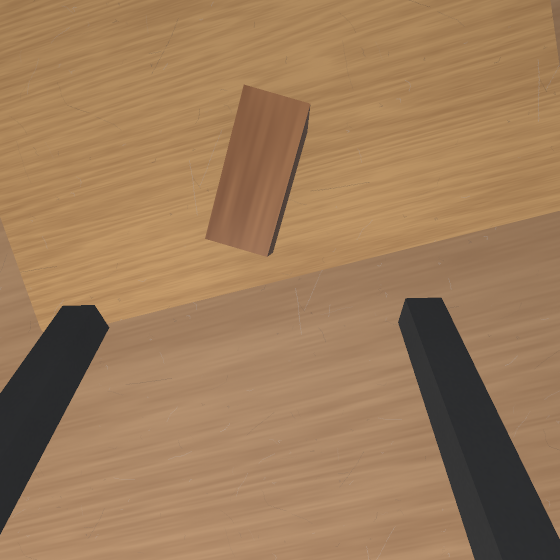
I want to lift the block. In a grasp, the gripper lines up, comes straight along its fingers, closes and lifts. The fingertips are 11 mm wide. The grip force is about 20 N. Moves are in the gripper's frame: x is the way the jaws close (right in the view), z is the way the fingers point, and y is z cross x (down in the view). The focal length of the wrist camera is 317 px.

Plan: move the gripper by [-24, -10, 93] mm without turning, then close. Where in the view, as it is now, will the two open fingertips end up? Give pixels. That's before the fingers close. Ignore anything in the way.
[126, 171] and [310, 163]

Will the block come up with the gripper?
Yes

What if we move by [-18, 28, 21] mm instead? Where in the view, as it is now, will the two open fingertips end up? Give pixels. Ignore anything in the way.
[112, 320] and [332, 316]

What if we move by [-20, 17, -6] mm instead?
[63, 359] and [334, 355]
